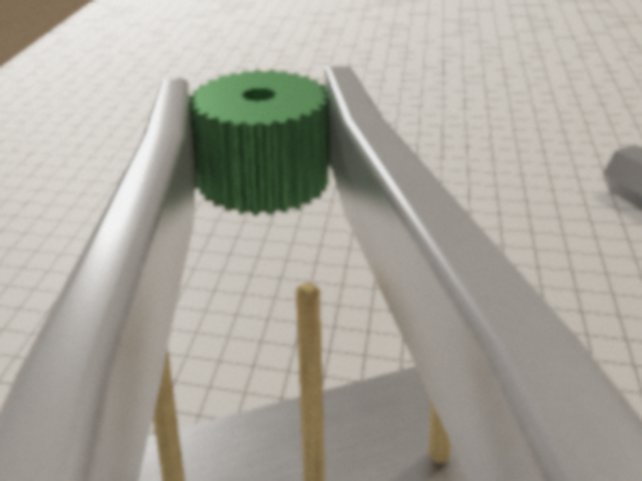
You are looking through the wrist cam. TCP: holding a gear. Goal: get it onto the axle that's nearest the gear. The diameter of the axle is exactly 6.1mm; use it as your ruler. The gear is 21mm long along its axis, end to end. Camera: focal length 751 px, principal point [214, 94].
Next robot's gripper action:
Move the gear 9.3 mm right and 2.9 mm closer to the camera. Then slide it straight on.
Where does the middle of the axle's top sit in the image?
[307, 286]
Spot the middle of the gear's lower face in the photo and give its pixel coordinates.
[262, 180]
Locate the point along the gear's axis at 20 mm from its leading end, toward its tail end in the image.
[258, 99]
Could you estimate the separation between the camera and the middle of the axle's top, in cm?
18.5 cm
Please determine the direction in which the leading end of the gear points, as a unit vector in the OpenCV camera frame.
[0.06, 0.92, 0.40]
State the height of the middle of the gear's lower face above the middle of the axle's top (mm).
27.7 mm
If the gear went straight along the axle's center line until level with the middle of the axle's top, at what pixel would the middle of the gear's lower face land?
[268, 279]
